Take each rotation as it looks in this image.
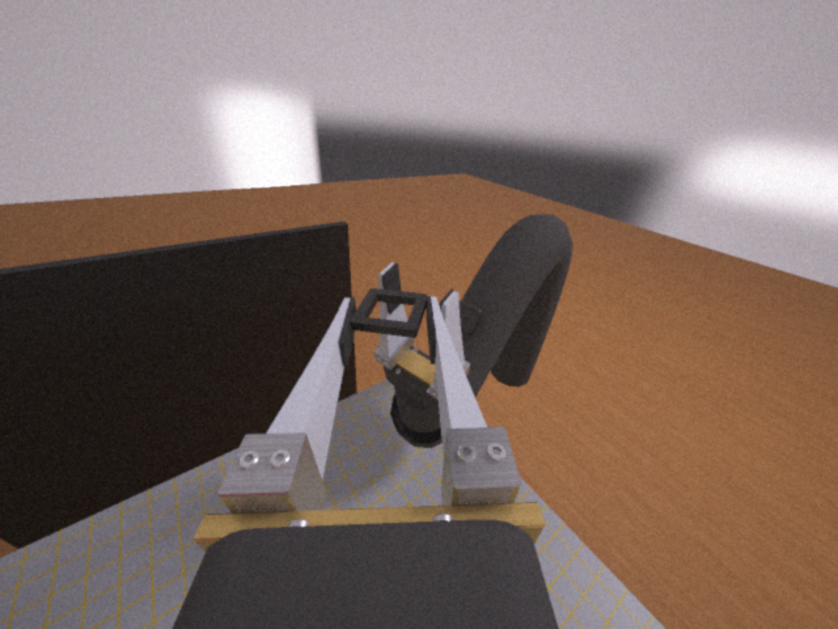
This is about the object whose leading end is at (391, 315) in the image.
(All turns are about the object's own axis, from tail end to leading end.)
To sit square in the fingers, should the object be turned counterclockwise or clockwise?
Counterclockwise
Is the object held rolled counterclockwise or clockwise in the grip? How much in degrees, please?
Clockwise, 13°
